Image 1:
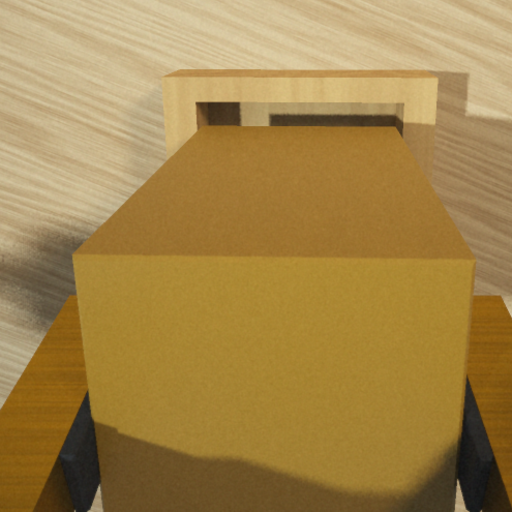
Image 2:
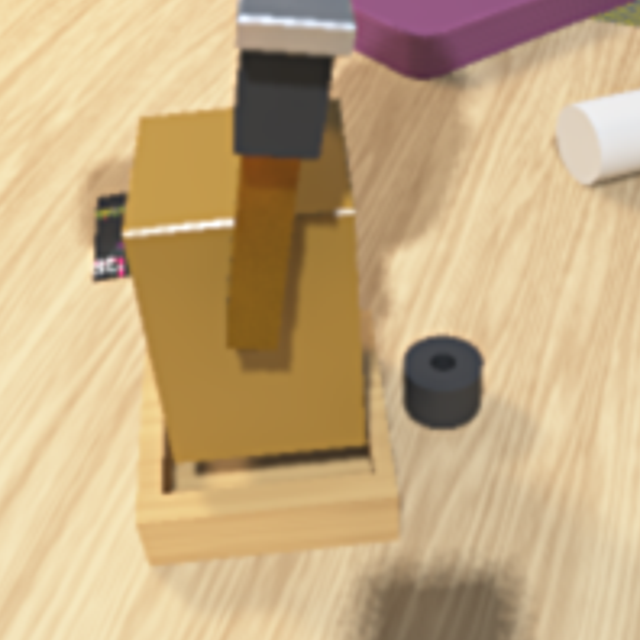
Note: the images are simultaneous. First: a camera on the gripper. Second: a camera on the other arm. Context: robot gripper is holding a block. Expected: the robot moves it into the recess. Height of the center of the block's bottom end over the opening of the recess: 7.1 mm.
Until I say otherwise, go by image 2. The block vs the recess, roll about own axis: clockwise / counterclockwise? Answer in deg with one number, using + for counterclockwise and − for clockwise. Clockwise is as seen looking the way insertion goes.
0.0
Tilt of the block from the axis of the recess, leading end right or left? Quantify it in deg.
Left, 0.2°
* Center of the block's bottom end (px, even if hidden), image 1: (299,215)
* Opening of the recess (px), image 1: (299,200)
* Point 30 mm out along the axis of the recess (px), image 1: (293,246)
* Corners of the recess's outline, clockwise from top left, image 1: (195,101), (404,102), (395,292), (205,289)
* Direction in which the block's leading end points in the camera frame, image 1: [0.03, -0.24, 0.97]
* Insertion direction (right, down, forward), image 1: [0.03, -0.24, 0.97]
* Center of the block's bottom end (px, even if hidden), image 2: (267,388)
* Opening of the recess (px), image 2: (263,406)
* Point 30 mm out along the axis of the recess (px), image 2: (252,328)
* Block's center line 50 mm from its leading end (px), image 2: (248,246)
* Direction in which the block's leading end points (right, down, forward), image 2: [-0.03, 0.62, 0.78]
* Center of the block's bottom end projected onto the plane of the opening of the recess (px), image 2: (269,405)
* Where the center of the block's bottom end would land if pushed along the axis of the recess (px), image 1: (300,206)
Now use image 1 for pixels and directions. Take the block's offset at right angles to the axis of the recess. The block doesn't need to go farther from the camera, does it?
No, it doesn't.
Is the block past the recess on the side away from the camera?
Yes
